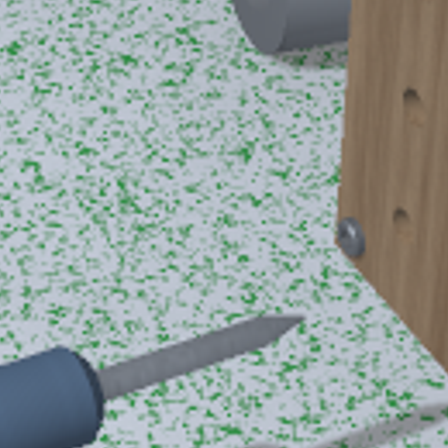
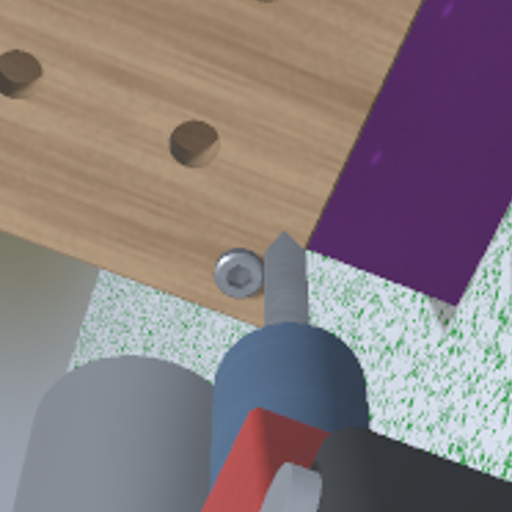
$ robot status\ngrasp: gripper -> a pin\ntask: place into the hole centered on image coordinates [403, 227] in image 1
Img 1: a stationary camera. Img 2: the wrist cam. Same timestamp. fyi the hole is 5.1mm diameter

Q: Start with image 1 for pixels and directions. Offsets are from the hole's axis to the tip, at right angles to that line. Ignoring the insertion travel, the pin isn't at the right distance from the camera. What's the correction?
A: Bring it closer to the camera.

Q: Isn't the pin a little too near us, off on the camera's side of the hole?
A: No

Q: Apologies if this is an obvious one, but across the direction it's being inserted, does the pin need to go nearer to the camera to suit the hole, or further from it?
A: nearer

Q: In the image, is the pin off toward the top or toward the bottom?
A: Bottom

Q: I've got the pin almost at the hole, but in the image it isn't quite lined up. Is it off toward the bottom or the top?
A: bottom
